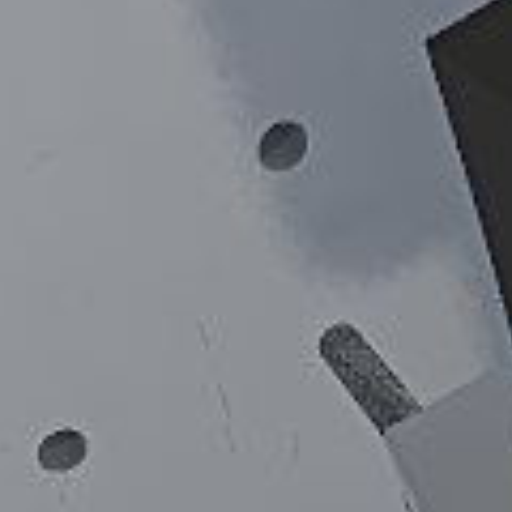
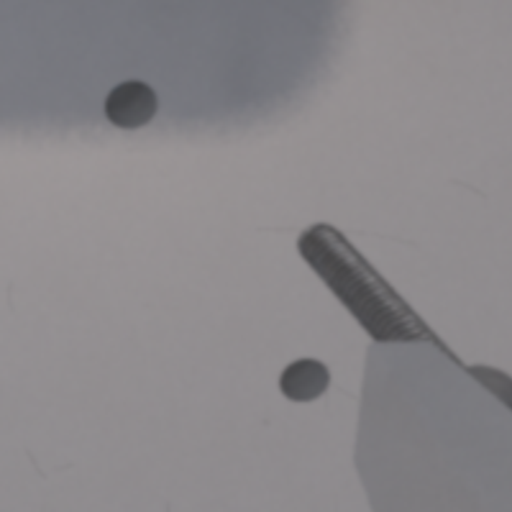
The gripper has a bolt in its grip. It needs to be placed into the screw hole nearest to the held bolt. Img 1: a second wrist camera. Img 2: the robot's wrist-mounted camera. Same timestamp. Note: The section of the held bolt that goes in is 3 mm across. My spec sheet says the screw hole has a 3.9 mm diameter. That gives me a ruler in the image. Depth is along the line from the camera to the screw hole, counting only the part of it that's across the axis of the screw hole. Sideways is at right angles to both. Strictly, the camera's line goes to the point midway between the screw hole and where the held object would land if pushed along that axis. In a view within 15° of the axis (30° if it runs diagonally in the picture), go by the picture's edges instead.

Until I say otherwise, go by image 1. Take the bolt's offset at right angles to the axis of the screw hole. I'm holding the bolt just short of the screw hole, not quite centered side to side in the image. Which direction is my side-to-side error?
Leftward.

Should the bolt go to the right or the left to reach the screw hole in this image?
The right

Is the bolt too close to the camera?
No.

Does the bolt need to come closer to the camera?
Yes.
